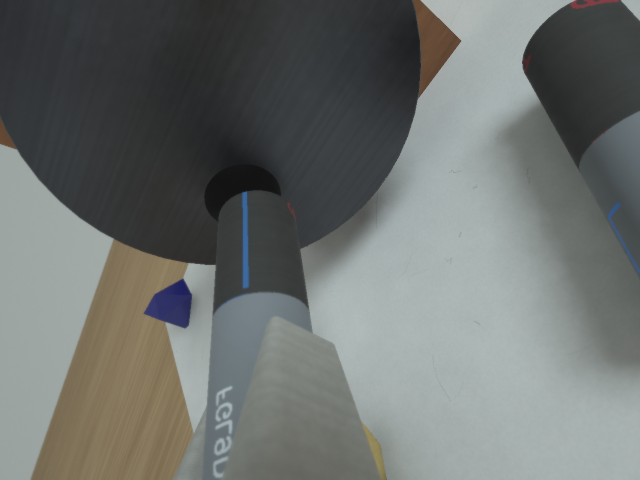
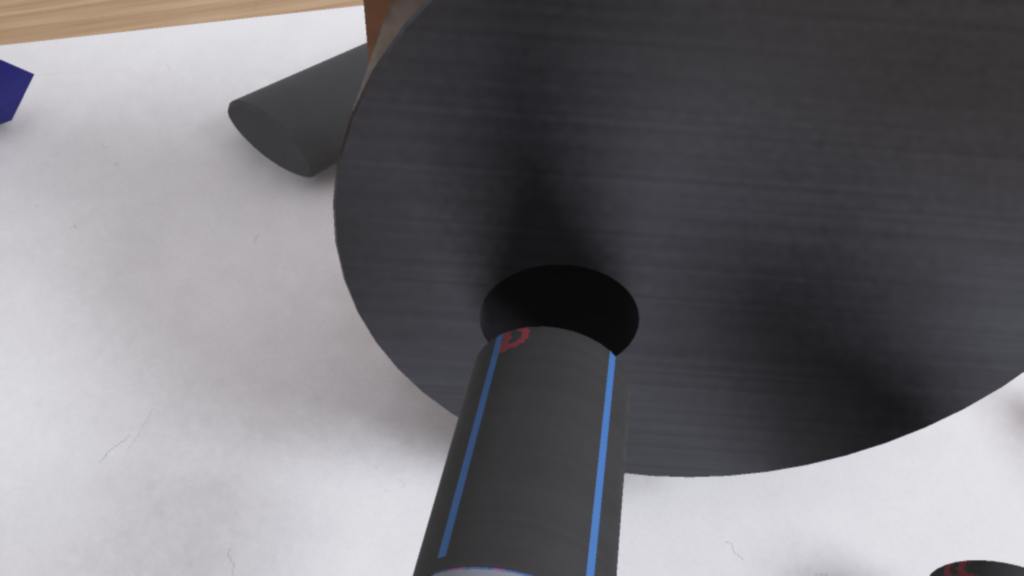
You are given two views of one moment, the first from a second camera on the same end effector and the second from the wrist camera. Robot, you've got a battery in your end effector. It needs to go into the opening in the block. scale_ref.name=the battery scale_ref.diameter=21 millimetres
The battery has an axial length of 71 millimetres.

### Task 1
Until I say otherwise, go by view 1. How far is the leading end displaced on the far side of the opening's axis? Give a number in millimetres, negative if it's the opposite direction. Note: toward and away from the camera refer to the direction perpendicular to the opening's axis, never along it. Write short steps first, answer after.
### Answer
View 1: leading end at (257, 219), opening at (243, 198)
View 2: leading end at (550, 382), opening at (558, 322)
Let g be the gap along the axis, d the offset away from view 1's camera, and s the offset to the right in view 1
s ≈ 2.3 mm
In view 1 it looks 6.6 mm out along the axis: 0.56 g + 0.83 d - 0.02 s = 6.6
In view 2 it looks -1.0 mm across the axis (right is positive): -0.84 d + 0.55 s = -1.0
Solving: g = 7.9 mm, d = 2.7 mm
Answer: 2.7
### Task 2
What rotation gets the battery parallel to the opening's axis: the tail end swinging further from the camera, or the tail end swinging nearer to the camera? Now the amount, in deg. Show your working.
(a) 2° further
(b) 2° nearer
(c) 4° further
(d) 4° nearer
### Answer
If it were straight, the battery would be seen about 38° from end-on
It's seen about 42° from end-on
Its tail end leans 42 - 38 = 4° further from the camera, so its leading end points nearer to the camera
Answer: d
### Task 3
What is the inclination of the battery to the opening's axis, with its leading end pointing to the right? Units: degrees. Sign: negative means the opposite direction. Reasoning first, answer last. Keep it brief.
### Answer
Leading end at (257, 219)
30 mm back along its center line: (261, 309)
If it were straight, that would be at (278, 301)
The difference has a component of 18.6 px to the left
At about 4.57 px/mm, that's 18.6 / 4.57 = 4.1 mm
Its tail end leans asin(4.1 / 30) = 8° that way, so its leading end points to the right
Answer: 8
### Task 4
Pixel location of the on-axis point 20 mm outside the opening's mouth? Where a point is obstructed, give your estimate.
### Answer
(254, 242)
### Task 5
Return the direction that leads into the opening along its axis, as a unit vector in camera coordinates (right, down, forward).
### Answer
[-0.27, -0.65, 0.71]
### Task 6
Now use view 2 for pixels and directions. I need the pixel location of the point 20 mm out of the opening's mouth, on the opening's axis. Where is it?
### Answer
(558, 447)
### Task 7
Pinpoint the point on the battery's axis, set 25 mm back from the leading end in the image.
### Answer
(520, 552)
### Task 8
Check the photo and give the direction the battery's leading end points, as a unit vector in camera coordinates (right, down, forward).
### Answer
[0.17, -0.64, 0.75]
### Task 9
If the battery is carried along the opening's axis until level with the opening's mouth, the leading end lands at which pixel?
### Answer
(551, 338)
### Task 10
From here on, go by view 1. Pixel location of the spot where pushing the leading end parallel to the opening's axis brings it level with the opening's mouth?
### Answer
(253, 204)
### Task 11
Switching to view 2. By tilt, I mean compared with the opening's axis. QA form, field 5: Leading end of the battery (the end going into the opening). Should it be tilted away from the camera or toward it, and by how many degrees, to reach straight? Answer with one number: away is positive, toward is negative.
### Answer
-5°
